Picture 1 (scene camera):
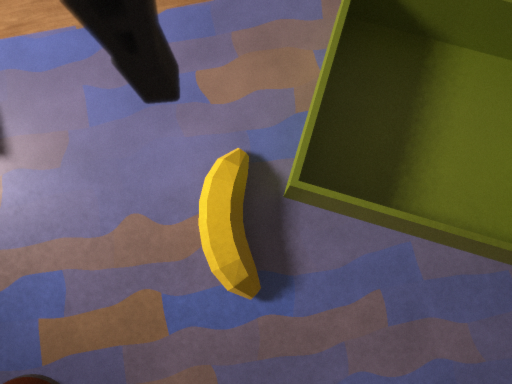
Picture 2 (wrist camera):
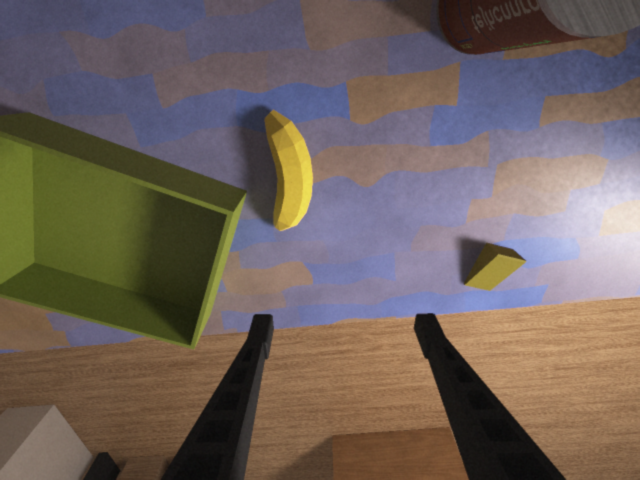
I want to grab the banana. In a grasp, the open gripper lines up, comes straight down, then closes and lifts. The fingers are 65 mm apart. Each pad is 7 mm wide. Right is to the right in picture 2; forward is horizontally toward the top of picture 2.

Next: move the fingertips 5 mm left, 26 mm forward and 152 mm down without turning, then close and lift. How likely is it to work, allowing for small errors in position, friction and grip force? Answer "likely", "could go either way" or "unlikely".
unlikely

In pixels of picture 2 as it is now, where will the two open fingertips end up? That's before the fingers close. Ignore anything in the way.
[289, 175] and [365, 175]

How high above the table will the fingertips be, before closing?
12 mm
